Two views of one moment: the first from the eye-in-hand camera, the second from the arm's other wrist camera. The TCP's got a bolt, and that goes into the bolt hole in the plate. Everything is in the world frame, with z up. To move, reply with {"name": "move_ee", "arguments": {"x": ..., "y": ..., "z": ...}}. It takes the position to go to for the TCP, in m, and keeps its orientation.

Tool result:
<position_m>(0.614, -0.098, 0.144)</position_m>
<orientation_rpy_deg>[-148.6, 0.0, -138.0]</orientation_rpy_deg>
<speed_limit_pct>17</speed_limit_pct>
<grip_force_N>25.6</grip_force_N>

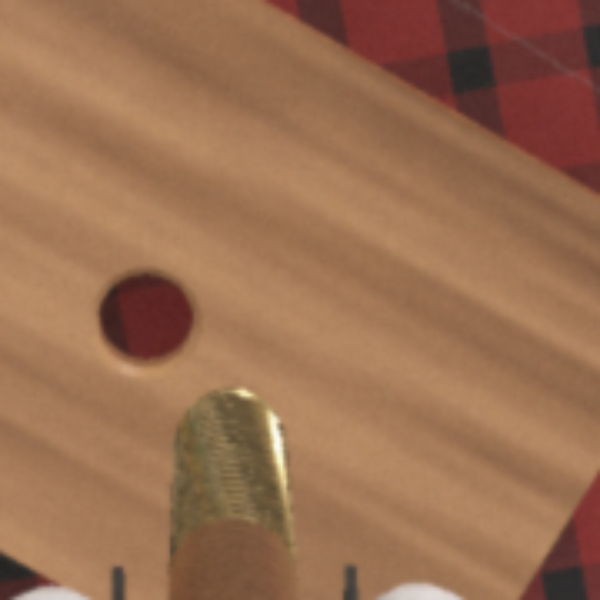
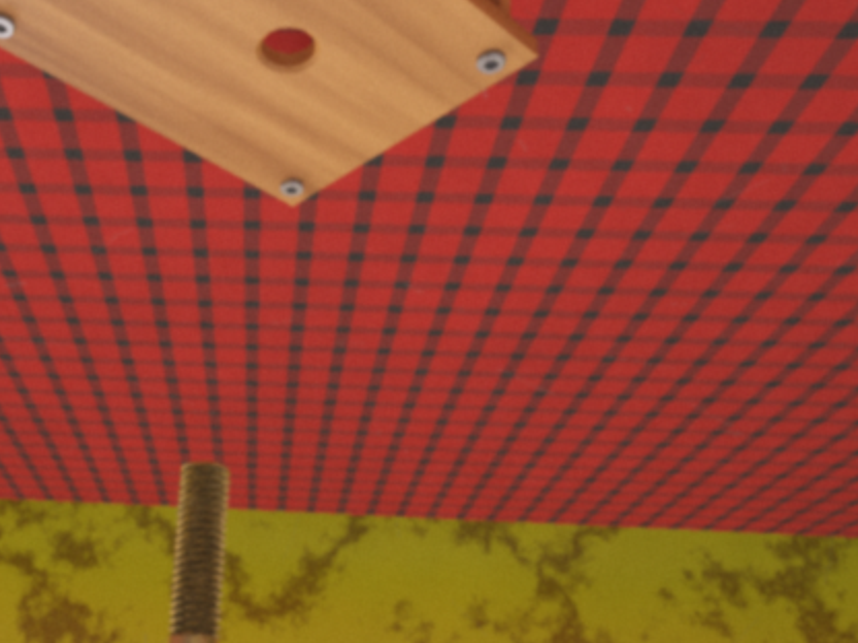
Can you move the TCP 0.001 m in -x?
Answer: {"name": "move_ee", "arguments": {"x": 0.613, "y": -0.098, "z": 0.144}}

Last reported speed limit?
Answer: 17%
